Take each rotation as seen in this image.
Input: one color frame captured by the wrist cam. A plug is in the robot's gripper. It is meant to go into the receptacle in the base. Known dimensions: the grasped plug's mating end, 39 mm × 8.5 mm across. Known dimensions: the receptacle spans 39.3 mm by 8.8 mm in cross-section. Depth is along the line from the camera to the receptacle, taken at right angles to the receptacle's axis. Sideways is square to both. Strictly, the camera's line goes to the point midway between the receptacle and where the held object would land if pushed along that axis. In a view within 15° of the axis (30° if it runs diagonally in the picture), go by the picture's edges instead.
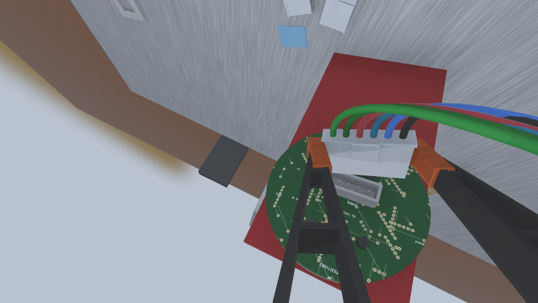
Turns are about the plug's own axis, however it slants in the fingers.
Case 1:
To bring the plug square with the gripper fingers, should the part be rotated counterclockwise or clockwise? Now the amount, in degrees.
counterclockwise, 13°
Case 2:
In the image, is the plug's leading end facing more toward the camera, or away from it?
away
